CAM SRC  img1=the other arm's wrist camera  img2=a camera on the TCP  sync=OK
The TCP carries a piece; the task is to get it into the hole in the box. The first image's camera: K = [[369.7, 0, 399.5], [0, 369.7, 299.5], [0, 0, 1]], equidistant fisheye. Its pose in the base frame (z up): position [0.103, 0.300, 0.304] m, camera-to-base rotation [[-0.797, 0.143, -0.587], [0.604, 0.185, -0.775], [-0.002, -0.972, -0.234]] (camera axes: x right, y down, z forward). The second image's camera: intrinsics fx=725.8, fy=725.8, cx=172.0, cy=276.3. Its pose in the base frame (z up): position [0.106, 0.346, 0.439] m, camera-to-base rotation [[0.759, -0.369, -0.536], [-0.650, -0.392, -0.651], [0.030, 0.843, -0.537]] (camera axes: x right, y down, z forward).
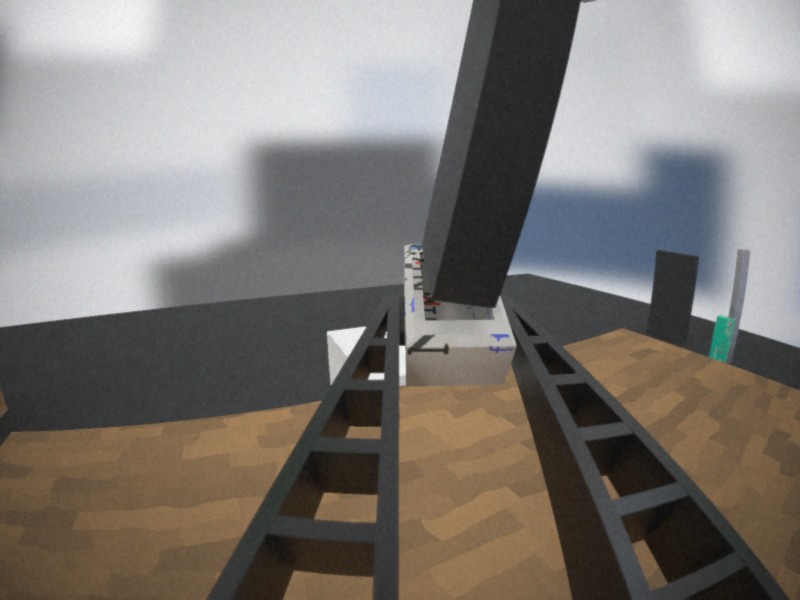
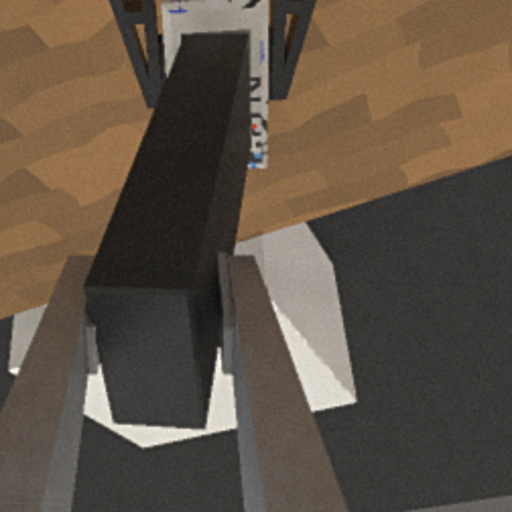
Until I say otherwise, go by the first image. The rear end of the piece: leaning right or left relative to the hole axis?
right
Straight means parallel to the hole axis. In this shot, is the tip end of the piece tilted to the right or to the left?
It's tilted to the left.
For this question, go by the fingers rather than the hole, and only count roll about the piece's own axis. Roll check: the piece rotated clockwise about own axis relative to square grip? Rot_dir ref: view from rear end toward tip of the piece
no
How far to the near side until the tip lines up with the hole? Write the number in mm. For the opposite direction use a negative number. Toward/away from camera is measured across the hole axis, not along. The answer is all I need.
-2.0
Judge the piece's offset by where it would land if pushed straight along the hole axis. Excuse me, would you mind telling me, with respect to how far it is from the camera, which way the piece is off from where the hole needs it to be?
Too near the camera
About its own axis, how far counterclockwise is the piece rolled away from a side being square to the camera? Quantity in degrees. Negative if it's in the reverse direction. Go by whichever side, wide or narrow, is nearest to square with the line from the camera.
16
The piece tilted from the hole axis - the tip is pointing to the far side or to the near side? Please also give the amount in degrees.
near side, 8°
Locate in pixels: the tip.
x=454, y=275
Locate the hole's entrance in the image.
x=453, y=282
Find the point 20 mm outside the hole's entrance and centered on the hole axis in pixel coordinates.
x=459, y=223
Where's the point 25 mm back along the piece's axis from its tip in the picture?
x=475, y=195
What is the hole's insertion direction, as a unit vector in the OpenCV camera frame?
[0.00, 0.78, 0.63]
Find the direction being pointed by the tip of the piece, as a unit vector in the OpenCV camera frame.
[-0.17, 0.83, 0.53]
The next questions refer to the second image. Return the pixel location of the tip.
x=219, y=90
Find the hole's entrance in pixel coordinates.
x=217, y=93
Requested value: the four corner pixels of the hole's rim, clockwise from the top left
x=180, y=33, x=250, y=29, x=251, y=148, x=187, y=152
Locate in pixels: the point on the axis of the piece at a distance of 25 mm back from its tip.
x=208, y=132
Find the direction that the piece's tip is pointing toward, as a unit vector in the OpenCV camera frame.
[0.16, -0.63, 0.76]
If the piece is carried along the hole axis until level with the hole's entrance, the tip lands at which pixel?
x=218, y=86
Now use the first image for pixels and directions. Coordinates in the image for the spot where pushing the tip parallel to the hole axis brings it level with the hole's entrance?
x=452, y=285
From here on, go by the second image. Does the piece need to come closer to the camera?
No.
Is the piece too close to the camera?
Yes.
